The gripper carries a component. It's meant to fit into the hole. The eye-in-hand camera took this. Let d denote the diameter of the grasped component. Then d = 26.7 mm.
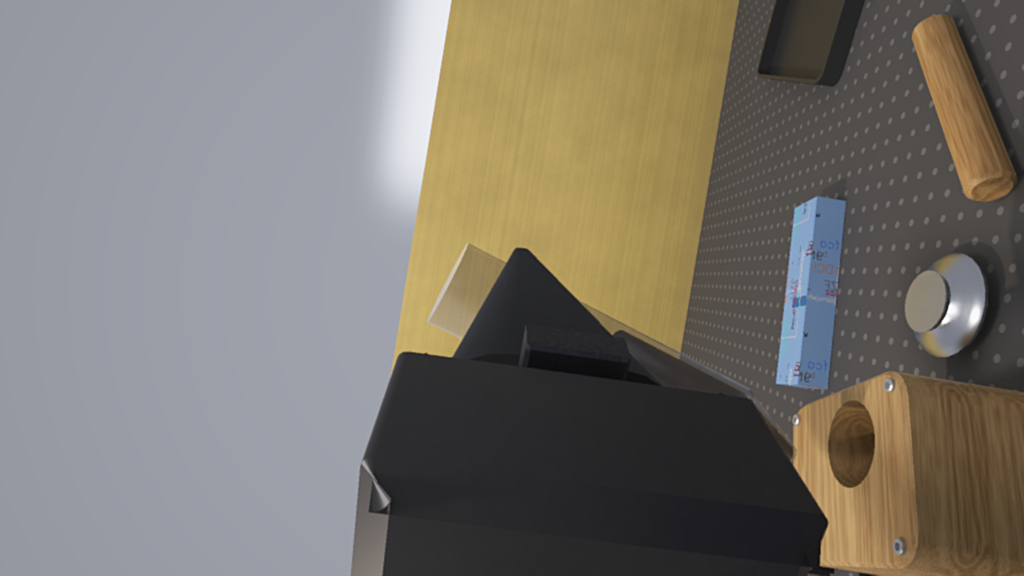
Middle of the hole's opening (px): [850, 443]
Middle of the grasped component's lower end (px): [789, 455]
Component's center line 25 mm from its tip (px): [725, 422]
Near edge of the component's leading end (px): [795, 457]
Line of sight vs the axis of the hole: 61°
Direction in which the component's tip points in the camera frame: [0.88, 0.45, 0.13]
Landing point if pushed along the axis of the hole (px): [845, 464]
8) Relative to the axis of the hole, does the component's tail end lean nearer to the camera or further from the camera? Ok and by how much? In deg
10° nearer
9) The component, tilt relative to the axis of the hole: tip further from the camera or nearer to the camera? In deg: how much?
10° further
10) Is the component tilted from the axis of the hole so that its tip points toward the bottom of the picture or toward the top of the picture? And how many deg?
16° down
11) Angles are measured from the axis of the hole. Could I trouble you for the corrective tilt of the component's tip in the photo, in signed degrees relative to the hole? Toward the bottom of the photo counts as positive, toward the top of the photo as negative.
-16°
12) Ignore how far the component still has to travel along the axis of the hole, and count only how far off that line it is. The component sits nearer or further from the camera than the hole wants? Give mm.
Further, 2.1 mm.
